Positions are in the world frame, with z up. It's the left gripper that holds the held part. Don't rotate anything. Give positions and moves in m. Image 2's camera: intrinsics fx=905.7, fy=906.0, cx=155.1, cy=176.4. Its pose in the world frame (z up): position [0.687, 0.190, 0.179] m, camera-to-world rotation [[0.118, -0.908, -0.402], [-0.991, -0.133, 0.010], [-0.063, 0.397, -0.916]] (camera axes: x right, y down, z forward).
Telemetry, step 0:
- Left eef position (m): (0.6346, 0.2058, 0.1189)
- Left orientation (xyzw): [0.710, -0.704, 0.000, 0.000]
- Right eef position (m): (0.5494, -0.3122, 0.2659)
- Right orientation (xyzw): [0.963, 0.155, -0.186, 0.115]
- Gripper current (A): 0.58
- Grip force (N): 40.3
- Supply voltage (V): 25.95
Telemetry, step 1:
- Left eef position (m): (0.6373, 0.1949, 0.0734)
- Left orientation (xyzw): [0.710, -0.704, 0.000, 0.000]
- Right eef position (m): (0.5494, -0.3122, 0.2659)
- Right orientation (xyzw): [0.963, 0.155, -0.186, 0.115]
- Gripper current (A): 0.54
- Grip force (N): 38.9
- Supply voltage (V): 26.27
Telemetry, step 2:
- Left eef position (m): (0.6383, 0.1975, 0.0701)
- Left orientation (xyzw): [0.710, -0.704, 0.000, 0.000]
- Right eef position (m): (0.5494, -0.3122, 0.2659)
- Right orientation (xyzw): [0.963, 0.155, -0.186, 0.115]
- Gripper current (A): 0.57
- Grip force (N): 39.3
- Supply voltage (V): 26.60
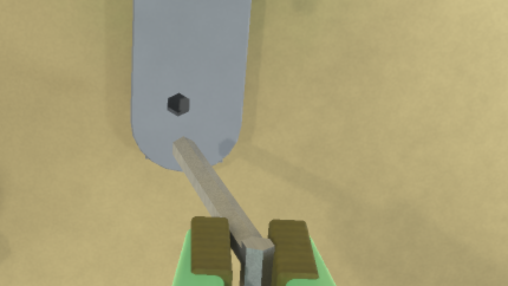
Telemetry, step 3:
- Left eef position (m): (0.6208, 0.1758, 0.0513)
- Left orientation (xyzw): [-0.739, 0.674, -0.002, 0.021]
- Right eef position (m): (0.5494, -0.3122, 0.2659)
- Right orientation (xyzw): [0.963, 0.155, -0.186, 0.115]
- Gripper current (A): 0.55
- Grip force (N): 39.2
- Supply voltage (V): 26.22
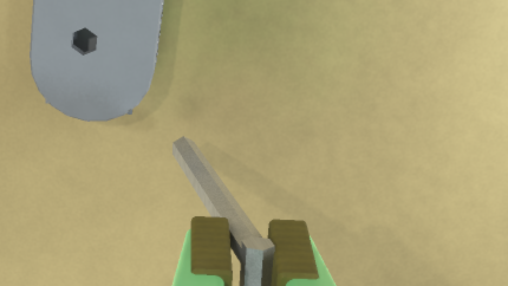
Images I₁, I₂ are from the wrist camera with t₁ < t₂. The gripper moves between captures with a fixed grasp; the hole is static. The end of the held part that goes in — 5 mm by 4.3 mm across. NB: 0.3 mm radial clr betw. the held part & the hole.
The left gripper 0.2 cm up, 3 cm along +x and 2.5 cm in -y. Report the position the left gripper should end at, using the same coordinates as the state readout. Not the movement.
(0.6508, 0.1508, 0.0533)
